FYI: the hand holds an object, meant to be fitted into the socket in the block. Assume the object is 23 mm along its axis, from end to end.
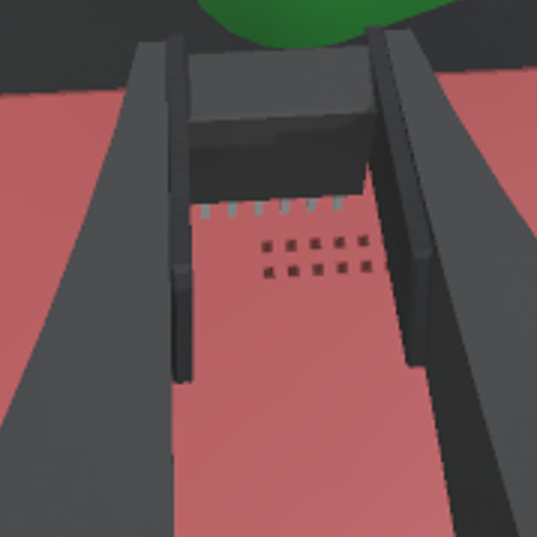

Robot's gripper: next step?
Move the object 6.5 mm to the right and 1.7 mm further from the camera. Then slide it straight in.
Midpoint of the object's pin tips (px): [270, 197]
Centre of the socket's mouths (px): [328, 255]
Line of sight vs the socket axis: 21.3°
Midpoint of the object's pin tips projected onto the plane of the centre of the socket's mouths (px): [264, 263]
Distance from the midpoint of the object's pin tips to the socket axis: 6.7 mm
